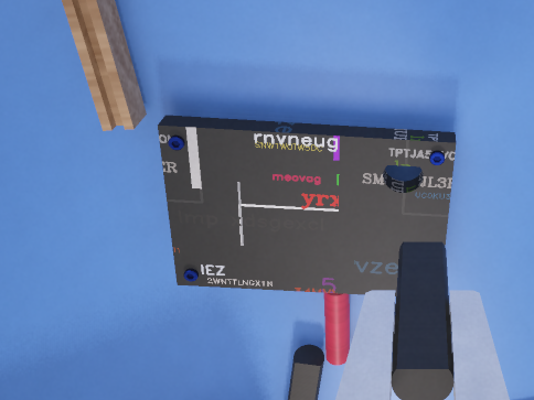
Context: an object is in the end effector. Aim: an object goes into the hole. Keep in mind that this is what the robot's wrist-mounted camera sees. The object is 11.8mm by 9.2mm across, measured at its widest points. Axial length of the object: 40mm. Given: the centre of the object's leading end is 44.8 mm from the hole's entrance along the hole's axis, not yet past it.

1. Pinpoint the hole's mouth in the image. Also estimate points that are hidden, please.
(403, 176)
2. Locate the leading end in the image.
(422, 253)
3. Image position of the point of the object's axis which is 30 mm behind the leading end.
(422, 343)
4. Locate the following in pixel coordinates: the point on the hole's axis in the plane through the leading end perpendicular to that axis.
(398, 276)
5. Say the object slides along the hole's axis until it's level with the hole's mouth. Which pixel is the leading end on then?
(422, 156)
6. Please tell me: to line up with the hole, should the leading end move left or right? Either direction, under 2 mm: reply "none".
left
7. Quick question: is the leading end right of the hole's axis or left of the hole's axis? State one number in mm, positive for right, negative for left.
6.0
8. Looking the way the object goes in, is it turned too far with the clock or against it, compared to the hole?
Against it
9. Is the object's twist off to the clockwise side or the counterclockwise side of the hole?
counterclockwise
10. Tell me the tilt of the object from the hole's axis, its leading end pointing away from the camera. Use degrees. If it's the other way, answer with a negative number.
4.7
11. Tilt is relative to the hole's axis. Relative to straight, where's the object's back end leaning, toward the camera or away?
It's leaning toward the camera.
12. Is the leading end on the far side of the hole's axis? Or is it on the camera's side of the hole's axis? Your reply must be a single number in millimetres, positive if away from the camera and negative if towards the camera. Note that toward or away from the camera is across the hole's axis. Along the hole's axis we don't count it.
-7.5
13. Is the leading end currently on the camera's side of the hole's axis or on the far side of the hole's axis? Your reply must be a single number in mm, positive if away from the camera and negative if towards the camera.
-7.5
